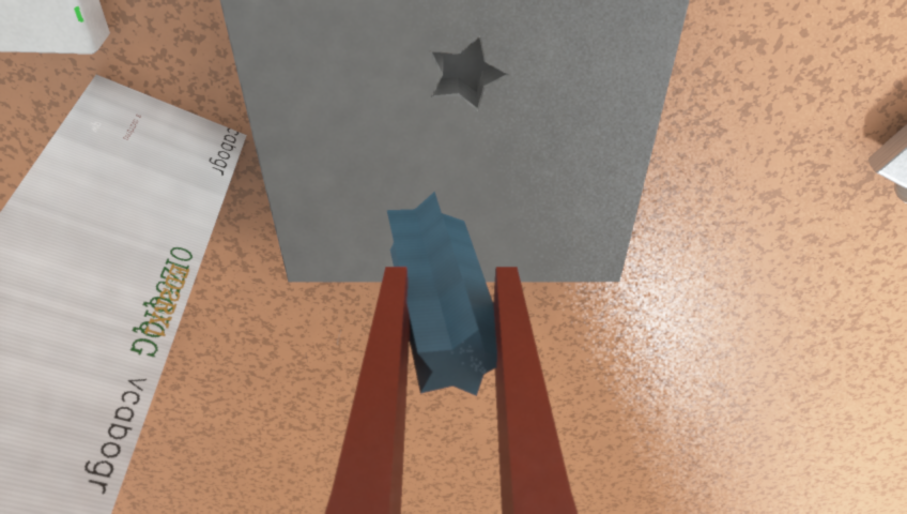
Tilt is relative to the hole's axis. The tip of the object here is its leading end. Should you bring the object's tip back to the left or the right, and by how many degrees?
The right, 11.3°
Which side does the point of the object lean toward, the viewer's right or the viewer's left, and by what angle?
The viewer's left, 11.3°
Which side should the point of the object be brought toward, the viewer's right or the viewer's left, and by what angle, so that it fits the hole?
The viewer's right, 11.3°
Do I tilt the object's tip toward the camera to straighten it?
Yes.
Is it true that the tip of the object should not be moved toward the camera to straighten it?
No
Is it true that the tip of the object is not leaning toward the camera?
Yes
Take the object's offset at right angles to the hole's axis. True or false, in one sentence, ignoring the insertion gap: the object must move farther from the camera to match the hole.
False, it must not move farther from the camera.
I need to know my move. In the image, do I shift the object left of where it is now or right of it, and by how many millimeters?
Right of it, 6.7 mm
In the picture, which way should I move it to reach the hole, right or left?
right
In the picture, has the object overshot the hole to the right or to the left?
It has overshot to the left.
